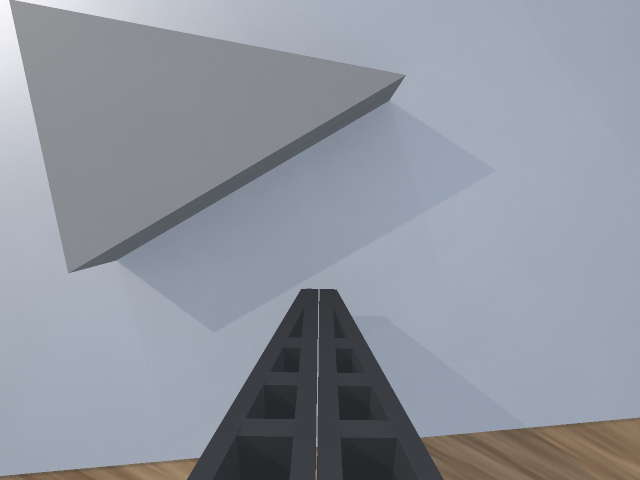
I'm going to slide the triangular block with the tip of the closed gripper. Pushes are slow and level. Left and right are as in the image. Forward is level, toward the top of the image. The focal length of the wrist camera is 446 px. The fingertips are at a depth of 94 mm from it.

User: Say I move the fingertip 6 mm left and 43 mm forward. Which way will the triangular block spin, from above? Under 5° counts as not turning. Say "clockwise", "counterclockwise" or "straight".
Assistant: counterclockwise
